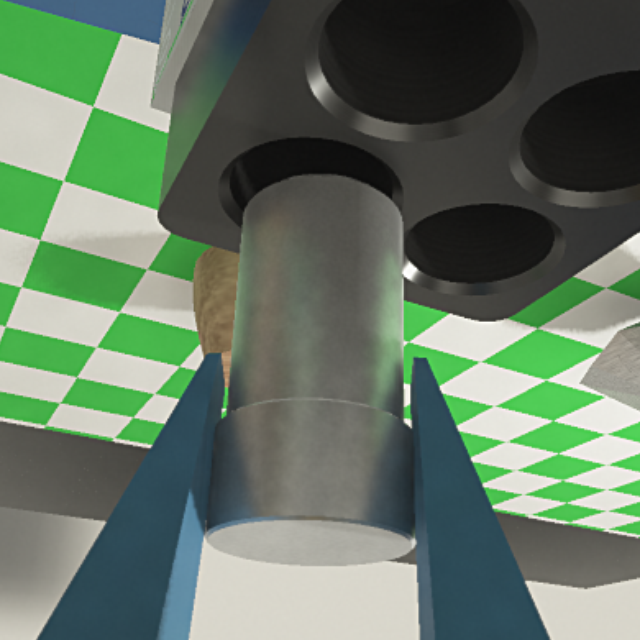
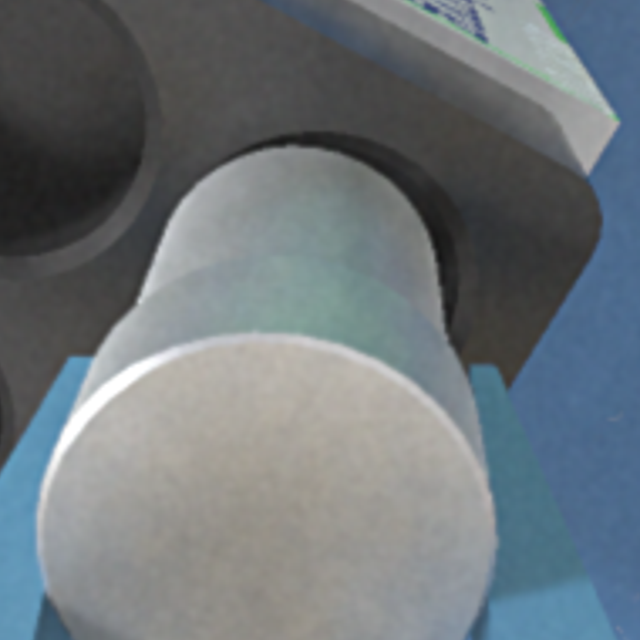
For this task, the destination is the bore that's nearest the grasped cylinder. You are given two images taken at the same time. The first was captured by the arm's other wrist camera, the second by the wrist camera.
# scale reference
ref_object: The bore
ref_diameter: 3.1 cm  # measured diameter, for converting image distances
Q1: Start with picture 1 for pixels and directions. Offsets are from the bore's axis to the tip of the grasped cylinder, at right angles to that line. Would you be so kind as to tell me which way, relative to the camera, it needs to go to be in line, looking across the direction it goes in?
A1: Toward the camera
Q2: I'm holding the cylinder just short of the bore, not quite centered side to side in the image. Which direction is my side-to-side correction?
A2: Leftward.
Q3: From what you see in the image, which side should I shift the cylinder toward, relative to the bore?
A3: The left
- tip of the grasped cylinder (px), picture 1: (323, 217)
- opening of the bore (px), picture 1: (311, 199)
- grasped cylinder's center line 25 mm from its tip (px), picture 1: (318, 334)
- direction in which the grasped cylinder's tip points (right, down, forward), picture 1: [0.02, -0.91, 0.41]
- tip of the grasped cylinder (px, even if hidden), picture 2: (297, 279)
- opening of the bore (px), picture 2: (319, 288)
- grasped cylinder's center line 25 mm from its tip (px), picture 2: (287, 363)
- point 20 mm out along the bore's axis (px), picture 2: (314, 353)
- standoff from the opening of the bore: 3 mm
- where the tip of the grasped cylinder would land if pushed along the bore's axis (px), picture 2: (297, 271)
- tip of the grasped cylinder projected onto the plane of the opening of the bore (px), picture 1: (323, 205)
